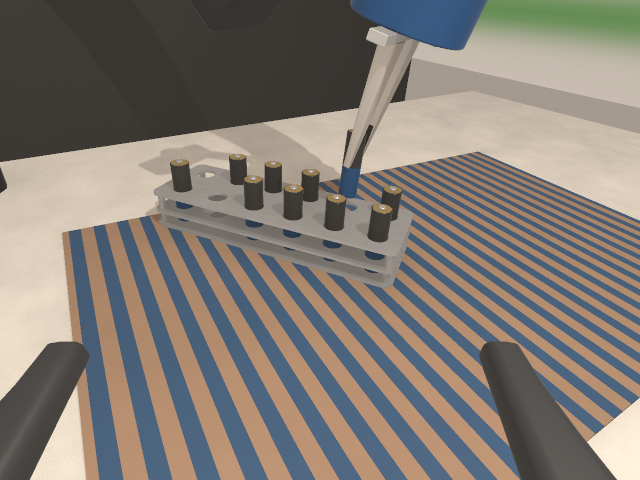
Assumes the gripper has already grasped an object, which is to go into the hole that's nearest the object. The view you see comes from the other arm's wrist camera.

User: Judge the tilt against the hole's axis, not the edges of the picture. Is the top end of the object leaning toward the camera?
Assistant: No
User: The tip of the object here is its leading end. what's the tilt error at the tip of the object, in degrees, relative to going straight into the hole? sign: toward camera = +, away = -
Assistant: +6.9°
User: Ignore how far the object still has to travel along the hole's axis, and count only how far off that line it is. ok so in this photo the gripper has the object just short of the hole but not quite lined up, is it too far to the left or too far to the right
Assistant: too far to the left
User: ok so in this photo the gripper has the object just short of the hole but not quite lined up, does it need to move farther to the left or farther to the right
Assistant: farther to the right
